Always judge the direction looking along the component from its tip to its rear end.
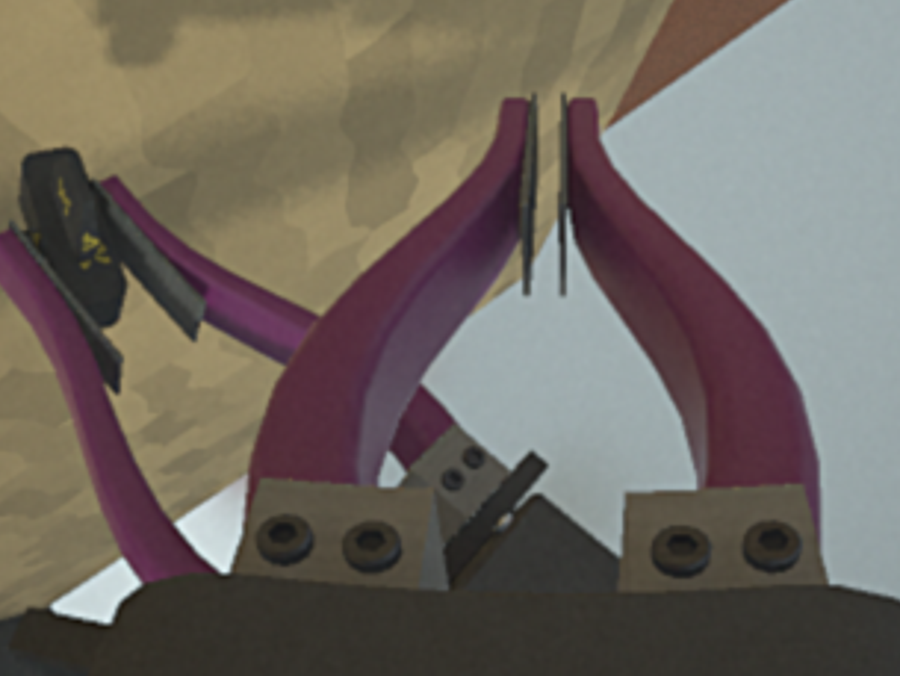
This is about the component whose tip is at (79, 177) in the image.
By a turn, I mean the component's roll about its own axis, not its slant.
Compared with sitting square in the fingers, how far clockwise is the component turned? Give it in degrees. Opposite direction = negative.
+17
